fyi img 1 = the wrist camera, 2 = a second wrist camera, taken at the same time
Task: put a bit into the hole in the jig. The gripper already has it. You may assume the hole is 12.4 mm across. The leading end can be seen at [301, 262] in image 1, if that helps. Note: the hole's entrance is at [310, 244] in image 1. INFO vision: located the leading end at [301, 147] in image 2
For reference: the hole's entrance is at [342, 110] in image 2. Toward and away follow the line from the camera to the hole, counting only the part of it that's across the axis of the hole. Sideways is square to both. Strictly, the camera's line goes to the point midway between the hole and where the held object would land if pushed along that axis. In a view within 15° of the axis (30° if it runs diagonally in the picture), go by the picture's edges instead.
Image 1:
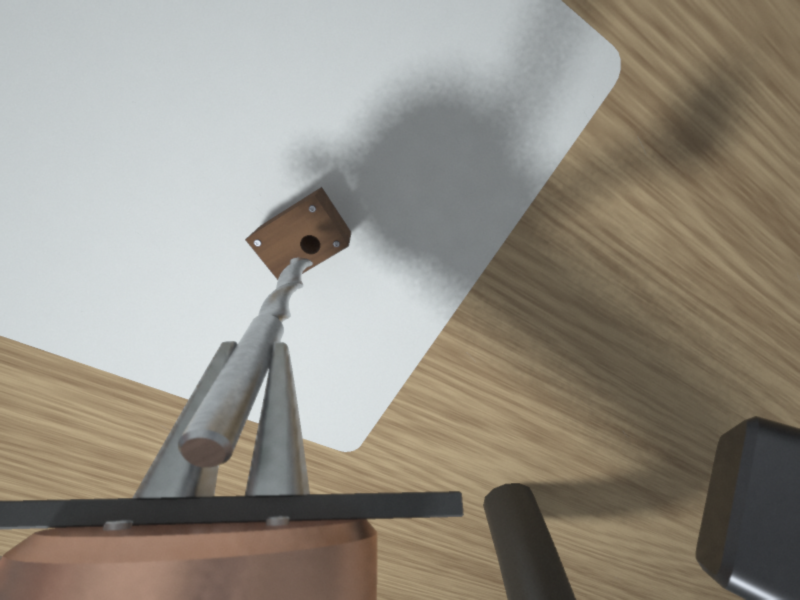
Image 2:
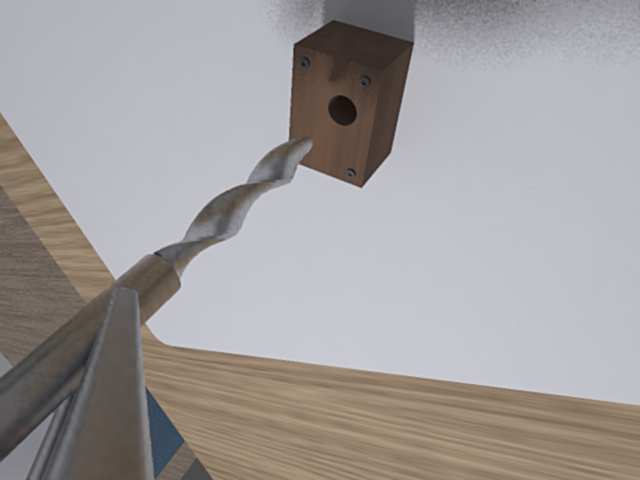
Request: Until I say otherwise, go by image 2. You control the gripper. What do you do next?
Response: It's lined up and straight, so slide it straight in.
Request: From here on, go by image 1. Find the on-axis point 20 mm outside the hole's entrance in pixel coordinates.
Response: [304, 255]
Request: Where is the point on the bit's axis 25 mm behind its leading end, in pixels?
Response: [292, 280]
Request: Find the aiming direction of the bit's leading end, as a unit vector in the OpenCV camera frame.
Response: [-0.07, -0.44, 0.90]
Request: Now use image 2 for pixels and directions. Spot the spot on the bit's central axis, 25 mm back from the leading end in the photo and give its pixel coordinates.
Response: [261, 183]
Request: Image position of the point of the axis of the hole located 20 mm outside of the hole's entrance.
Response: [317, 133]
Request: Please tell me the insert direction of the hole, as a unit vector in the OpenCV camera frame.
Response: [0.47, -0.57, 0.67]
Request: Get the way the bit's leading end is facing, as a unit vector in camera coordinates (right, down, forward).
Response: [0.47, -0.57, 0.67]
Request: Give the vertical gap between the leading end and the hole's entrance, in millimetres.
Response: 31
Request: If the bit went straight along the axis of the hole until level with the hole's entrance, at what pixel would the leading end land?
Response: [342, 110]
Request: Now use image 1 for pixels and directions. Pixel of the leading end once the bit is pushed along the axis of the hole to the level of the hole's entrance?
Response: [310, 244]
